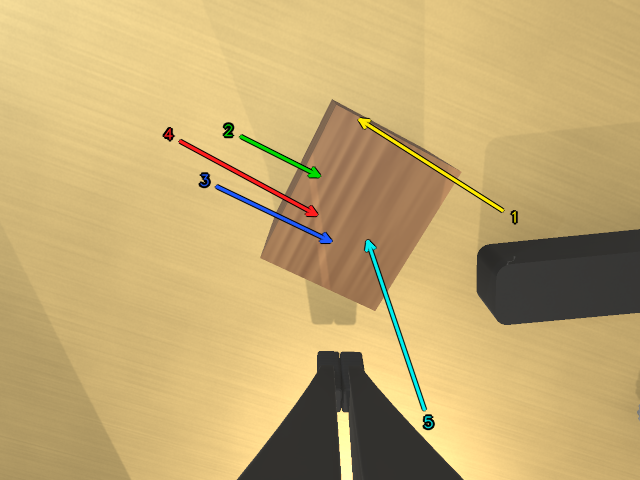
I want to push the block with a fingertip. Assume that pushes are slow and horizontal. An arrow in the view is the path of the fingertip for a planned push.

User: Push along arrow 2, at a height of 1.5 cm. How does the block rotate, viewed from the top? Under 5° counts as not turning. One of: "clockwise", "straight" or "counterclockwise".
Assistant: straight
